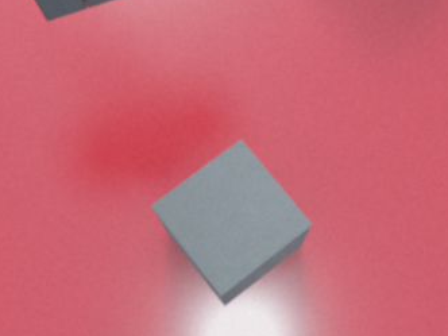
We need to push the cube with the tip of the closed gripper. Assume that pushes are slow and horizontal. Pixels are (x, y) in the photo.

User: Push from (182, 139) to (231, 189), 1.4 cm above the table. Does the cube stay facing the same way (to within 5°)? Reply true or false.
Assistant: false
